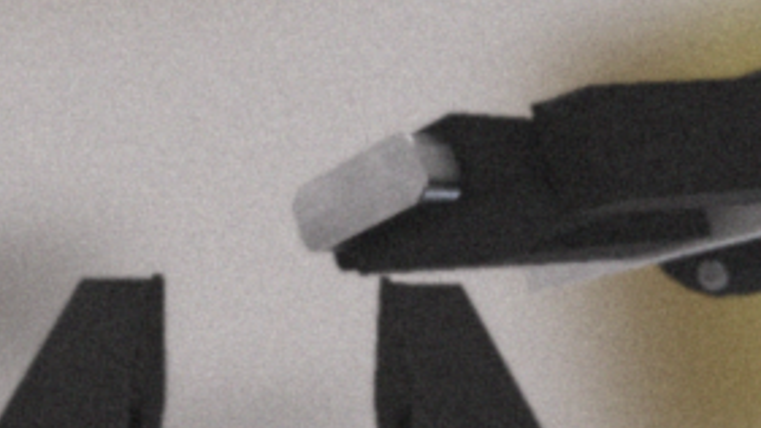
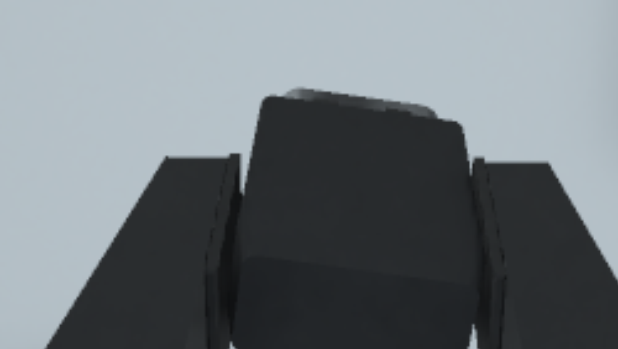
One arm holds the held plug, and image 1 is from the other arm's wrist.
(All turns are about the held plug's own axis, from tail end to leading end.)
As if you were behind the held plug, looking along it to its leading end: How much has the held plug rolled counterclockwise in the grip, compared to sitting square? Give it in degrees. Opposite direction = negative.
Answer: -8

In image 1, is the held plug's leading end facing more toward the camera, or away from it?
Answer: toward
